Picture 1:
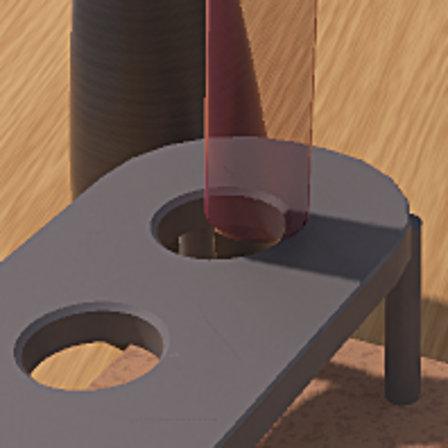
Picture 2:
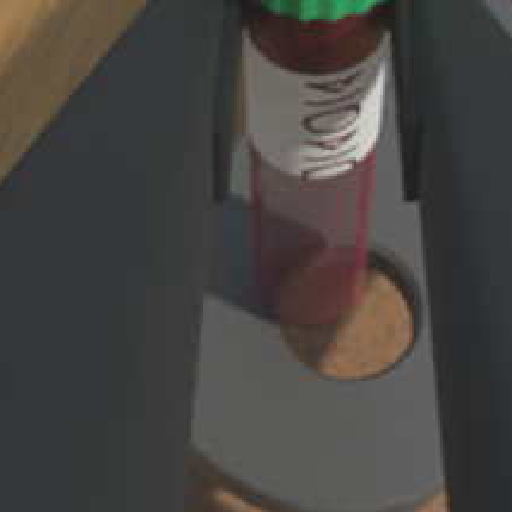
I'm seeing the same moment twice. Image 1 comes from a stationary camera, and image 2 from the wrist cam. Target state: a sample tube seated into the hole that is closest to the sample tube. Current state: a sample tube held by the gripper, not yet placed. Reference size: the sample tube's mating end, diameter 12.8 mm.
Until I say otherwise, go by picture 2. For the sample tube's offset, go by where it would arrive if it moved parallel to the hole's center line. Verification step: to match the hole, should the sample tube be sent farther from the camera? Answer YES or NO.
NO
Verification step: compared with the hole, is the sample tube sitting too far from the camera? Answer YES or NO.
YES
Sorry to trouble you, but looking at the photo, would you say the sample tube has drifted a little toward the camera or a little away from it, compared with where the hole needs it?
away
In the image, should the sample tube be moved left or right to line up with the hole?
Right
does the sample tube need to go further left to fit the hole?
no
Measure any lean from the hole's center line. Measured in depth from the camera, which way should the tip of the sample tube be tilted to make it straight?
Toward the camera
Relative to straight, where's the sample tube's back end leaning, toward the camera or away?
It's leaning toward the camera.
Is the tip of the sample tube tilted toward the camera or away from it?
away
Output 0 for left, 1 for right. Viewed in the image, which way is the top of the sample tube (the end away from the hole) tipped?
0
